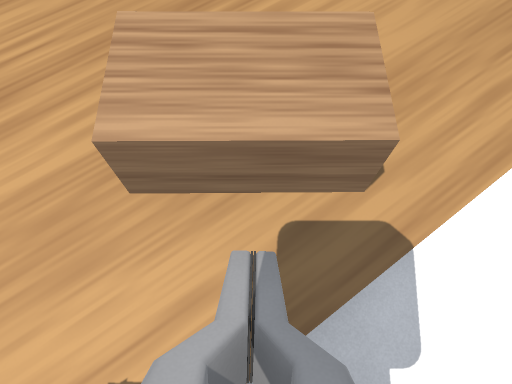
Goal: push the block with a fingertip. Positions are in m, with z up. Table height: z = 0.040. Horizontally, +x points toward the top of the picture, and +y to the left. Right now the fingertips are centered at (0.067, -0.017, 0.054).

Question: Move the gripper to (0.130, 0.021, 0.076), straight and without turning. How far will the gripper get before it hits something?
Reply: About 0.034 m

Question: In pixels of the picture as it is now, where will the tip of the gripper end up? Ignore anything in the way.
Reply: (127, 61)

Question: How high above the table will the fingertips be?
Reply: 0.036 m
